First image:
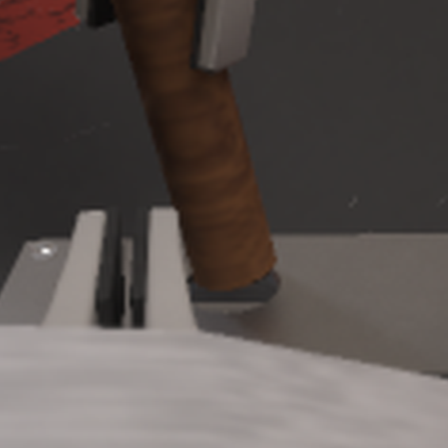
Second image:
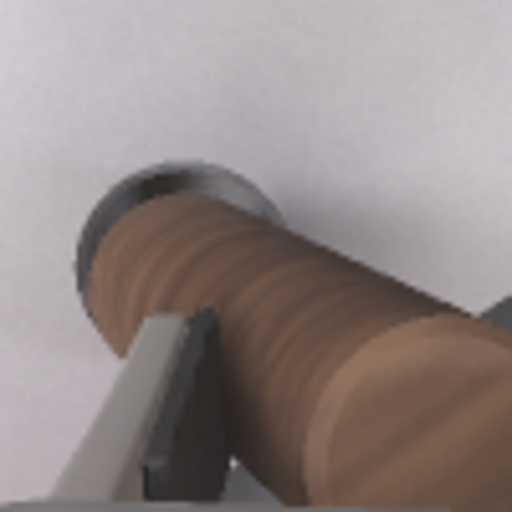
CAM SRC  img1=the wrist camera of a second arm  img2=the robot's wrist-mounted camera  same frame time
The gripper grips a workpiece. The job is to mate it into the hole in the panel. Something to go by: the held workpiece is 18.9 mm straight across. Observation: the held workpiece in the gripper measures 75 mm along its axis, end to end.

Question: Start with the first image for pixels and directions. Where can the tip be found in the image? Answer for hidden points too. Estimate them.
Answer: [236, 272]

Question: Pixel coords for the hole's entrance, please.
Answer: [231, 284]

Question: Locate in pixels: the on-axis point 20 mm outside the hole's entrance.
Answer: [223, 206]

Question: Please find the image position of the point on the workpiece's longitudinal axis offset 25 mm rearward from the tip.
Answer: [208, 169]

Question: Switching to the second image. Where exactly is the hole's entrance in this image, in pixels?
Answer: [186, 267]

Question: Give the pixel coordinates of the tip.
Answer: [183, 285]

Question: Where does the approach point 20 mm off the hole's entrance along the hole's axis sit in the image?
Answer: [196, 303]

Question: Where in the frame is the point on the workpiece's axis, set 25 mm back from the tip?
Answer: [248, 328]

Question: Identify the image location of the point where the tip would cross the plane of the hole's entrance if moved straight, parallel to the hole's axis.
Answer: [181, 281]

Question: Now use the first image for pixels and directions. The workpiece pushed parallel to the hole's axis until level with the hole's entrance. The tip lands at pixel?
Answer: [237, 282]

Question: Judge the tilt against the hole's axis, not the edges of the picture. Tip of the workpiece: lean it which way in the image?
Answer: Left

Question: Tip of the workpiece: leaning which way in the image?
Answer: Right

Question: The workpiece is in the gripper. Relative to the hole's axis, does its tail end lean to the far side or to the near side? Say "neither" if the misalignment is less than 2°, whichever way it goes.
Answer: Far side

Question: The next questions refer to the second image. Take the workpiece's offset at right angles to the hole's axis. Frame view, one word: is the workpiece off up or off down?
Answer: down
